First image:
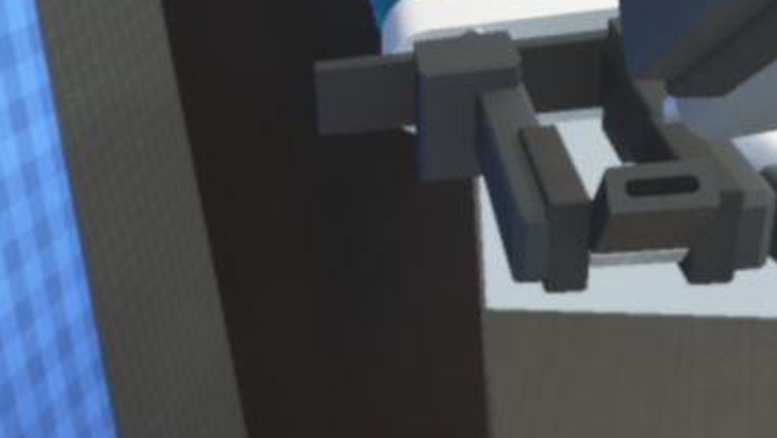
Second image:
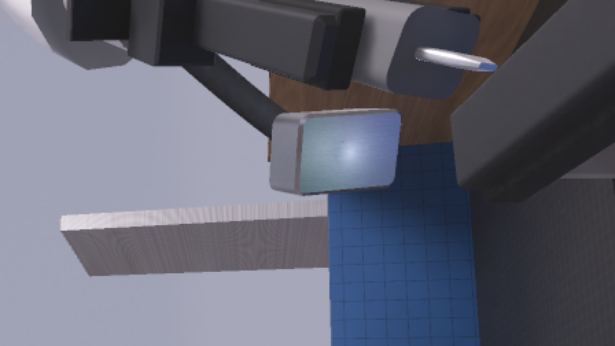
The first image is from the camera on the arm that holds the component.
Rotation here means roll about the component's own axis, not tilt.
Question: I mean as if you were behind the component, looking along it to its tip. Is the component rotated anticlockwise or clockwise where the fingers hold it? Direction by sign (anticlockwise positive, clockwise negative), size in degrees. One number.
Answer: 8
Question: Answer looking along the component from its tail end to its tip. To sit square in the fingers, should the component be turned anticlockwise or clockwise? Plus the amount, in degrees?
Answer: Clockwise, 8°
